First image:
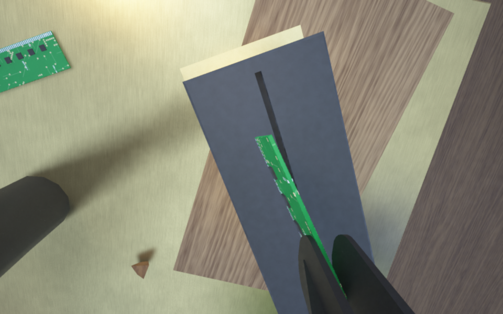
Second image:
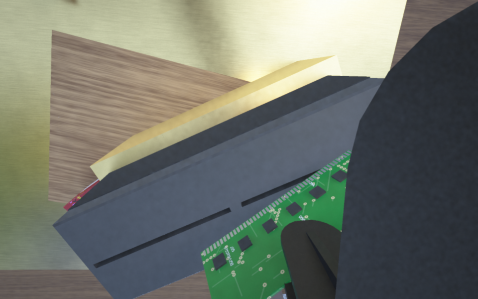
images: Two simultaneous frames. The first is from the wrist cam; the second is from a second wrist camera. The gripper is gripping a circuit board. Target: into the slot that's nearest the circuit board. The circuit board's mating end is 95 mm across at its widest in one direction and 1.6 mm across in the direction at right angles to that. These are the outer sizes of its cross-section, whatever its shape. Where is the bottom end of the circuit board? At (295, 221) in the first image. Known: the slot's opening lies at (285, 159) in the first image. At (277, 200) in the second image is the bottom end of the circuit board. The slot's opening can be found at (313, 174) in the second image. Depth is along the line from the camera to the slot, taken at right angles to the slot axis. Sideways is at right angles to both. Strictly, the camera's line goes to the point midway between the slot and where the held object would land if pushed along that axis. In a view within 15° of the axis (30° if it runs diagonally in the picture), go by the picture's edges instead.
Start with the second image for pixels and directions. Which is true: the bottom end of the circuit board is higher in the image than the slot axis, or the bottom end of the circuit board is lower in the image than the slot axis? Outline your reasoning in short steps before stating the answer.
Leading end at (277, 200), slot at (313, 174)
Gap along the axis ≈ 20.9 mm
Pushed straight in, it lands at (270, 182)
Its miss has a component of 6.8 px toward the bottom of the picture
Scale that way ≈ 1.5 px/mm
Offset = 6.8 / 1.5 = 4.5 mm
So: lower
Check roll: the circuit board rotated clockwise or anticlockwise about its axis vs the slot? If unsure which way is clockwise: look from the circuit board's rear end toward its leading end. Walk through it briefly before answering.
Across its leading end, its midline runs from (205, 250) to (345, 153)
Matched to the slot, that would run from (201, 245) to (347, 159)
So it's rolled about 5° anticlockwise
So: anticlockwise
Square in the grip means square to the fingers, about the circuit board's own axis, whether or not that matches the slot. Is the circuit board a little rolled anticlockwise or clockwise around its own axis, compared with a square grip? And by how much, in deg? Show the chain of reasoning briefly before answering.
Across its leading end, its midline runs from (205, 250) to (345, 153)
Square in the fingers, that would run from (191, 219) to (348, 184)
So it's rolled about 26° anticlockwise
So: anticlockwise, 26 deg
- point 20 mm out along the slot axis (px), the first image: (293, 172)
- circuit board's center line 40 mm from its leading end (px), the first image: (326, 258)
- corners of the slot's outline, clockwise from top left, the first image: (254, 74), (261, 72), (309, 227), (304, 229)
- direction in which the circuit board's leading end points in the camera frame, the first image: [-0.09, -0.07, 0.99]
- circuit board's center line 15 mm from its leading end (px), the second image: (292, 215)
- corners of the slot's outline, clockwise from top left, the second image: (240, 202), (387, 140), (388, 145), (242, 206)
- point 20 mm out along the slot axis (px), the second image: (327, 189)
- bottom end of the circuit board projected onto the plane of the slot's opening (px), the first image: (287, 202)
